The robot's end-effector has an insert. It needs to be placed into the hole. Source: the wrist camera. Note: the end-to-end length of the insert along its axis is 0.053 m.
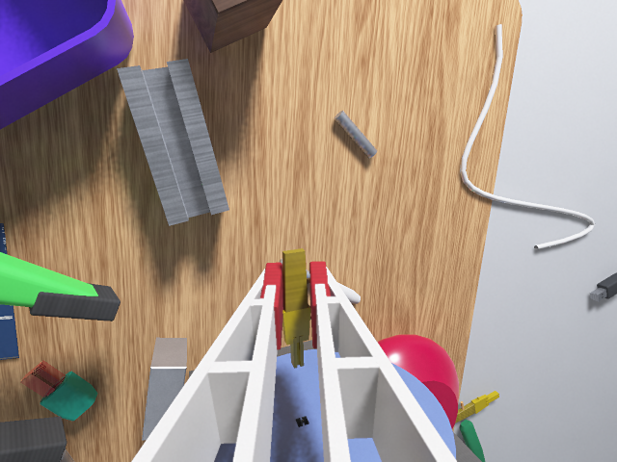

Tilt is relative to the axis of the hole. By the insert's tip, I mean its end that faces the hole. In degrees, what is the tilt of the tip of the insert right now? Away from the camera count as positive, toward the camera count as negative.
+3°

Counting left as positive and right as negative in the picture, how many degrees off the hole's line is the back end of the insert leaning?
-3°

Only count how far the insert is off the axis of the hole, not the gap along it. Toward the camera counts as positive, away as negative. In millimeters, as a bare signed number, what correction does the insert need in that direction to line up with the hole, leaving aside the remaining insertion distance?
2.2

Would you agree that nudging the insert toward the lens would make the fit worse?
No

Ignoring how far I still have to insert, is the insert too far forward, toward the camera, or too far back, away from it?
It's too far back.
